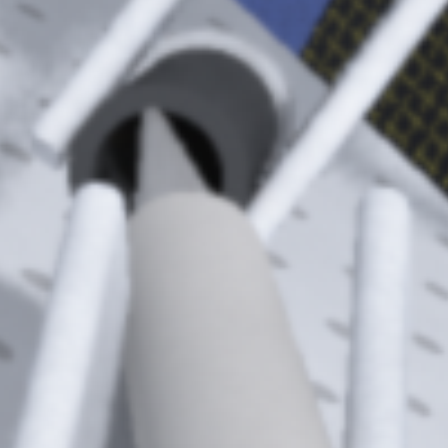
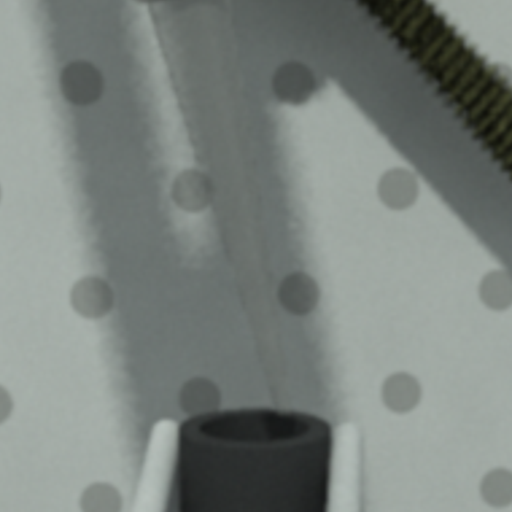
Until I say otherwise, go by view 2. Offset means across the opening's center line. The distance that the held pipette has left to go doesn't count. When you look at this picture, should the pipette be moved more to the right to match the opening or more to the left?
left
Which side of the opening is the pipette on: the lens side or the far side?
the lens side
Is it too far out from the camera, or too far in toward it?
Too far in toward the camera, 4 mm.
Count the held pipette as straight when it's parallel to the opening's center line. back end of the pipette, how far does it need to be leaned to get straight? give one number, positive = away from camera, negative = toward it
-2°
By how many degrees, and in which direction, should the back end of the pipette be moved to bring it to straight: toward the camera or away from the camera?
2°, toward the camera
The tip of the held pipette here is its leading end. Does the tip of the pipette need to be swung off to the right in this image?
No.
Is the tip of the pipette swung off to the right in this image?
Yes.
